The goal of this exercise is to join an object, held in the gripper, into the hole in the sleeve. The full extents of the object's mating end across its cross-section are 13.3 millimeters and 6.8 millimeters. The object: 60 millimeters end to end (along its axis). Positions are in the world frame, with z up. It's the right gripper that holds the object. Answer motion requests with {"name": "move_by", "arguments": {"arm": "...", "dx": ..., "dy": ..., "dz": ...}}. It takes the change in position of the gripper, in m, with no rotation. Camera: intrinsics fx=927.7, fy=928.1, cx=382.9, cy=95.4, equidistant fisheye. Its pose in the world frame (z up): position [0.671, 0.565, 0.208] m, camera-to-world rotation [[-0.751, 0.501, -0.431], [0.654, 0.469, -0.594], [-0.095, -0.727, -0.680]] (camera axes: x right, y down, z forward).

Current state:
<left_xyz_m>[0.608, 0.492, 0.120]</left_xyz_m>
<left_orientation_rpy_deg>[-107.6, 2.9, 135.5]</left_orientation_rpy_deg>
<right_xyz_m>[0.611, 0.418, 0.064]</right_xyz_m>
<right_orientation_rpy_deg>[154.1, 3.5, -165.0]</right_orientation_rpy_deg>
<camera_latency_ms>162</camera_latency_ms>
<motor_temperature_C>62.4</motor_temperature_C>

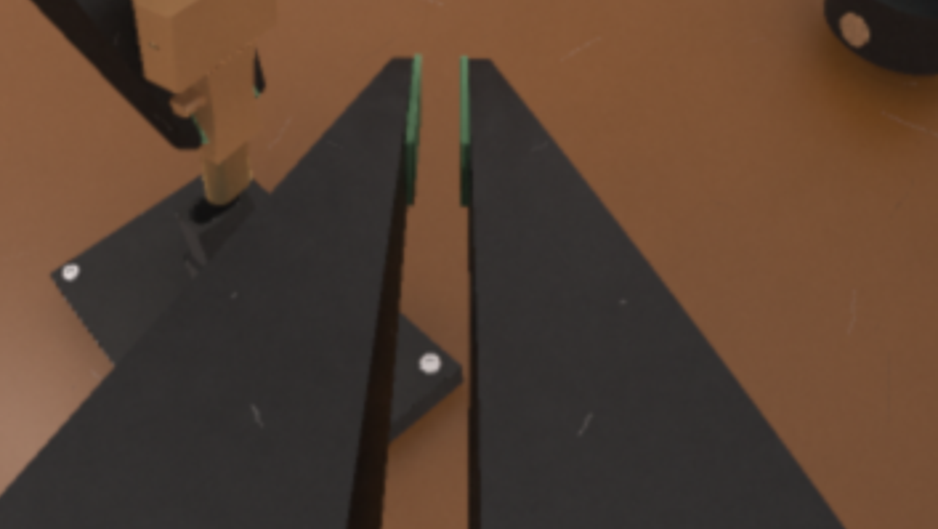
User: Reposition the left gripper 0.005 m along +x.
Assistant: {"name": "move_by", "arguments": {"arm": "left", "dx": 0.005, "dy": 0.000, "dz": 0.000}}
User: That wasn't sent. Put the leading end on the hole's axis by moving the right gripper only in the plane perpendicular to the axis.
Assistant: {"name": "move_by", "arguments": {"arm": "right", "dx": 0.005, "dy": 0.000, "dz": 0.000}}
